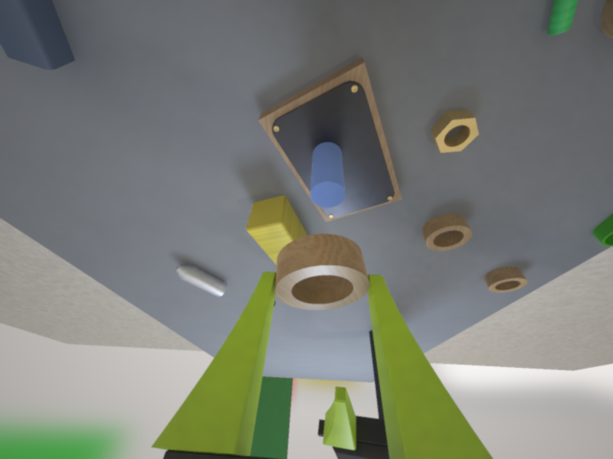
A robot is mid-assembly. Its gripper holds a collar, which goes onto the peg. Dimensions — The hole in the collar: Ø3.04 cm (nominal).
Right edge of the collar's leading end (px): [361, 258]
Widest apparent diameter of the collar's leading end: 85 px
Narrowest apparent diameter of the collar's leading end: 48 px
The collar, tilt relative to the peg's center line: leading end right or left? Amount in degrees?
Left, 5.2 degrees
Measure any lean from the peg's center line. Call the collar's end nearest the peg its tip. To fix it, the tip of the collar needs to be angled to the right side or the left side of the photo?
It needs to be angled to the right side.
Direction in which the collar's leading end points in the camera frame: [-0.04, -0.74, 0.67]
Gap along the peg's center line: 52 mm
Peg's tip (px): [327, 195]
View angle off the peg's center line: 42.0 degrees
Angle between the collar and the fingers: 7.6 degrees
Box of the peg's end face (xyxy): [310, 181, 345, 207]
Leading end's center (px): [319, 261]
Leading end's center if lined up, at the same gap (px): [328, 260]
